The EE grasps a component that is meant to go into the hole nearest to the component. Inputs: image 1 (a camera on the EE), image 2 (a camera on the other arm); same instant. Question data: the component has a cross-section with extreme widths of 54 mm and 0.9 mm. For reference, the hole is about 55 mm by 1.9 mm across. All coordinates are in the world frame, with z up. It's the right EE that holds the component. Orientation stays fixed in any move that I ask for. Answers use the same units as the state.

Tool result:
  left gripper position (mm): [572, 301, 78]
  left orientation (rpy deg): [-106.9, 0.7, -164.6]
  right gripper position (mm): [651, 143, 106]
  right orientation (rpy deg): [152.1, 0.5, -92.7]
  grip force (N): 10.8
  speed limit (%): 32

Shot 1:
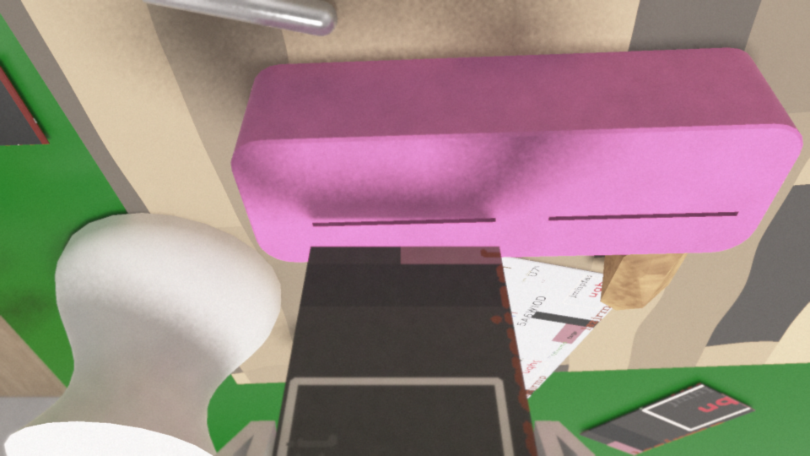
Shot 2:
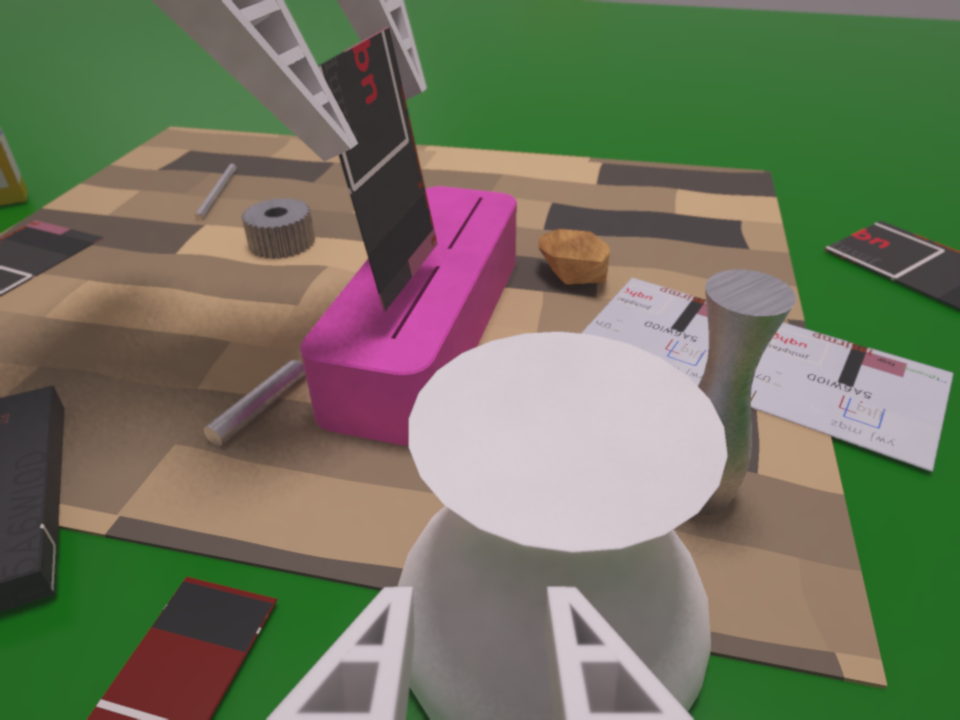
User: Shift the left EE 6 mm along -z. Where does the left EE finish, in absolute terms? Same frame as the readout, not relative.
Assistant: [572, 301, 72]
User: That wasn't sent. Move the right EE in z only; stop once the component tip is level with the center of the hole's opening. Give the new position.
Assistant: [651, 143, 95]
